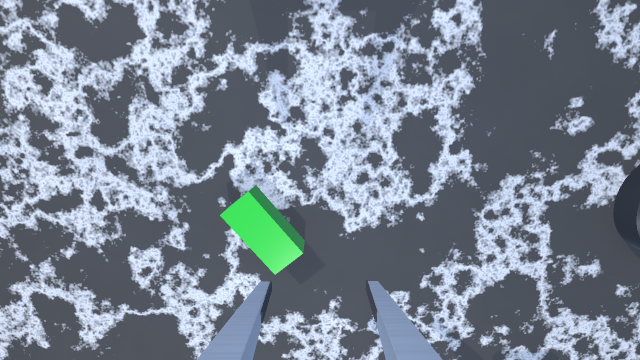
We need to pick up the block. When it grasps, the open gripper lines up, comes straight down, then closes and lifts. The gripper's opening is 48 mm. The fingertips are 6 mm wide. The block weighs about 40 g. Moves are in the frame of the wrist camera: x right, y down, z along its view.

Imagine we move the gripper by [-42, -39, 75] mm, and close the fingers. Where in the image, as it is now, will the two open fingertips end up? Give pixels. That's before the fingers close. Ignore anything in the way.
[235, 199] and [296, 198]

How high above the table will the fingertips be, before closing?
12 mm

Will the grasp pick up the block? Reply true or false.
false
